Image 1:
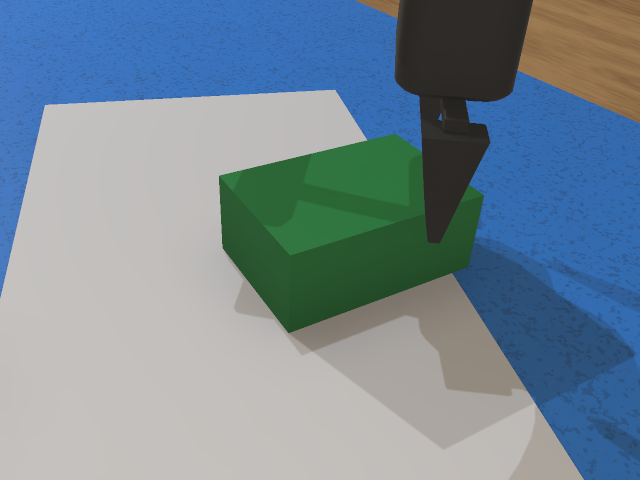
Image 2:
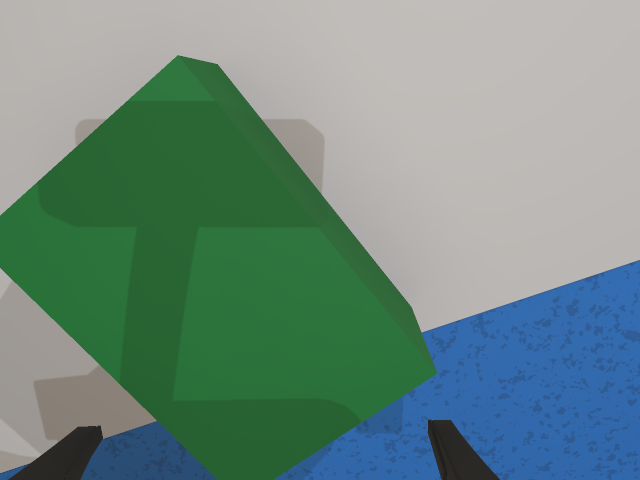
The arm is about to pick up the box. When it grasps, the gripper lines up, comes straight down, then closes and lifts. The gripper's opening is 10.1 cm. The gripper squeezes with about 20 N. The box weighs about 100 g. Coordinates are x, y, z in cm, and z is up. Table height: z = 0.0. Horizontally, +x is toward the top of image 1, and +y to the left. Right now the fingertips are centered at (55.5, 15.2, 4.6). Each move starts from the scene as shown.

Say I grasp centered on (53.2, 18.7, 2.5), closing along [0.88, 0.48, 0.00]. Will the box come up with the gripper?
No.

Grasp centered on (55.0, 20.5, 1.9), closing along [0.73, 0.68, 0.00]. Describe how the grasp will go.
It's held firmly, and lifts cleanly.

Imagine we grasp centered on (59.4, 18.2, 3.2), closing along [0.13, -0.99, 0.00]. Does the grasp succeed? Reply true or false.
false

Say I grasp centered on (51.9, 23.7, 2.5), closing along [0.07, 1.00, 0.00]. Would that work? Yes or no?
No

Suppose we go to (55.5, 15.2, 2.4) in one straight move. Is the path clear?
Yes.

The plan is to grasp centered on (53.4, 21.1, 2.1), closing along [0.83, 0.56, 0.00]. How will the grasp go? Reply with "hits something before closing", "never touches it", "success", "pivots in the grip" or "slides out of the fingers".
success

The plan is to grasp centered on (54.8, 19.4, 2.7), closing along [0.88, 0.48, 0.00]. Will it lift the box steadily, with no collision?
Yes.

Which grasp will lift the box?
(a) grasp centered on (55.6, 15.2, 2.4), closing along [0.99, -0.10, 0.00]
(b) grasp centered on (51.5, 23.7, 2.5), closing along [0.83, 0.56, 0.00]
(b)

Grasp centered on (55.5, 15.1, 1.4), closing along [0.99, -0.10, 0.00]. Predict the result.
It slips out as the fingers close.

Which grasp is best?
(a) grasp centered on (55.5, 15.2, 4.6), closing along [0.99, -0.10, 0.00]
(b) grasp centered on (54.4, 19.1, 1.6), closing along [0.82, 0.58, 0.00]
(b)

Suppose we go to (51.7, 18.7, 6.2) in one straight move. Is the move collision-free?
Yes.

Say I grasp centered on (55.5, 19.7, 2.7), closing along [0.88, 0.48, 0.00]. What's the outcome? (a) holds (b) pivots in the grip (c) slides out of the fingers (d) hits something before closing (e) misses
a
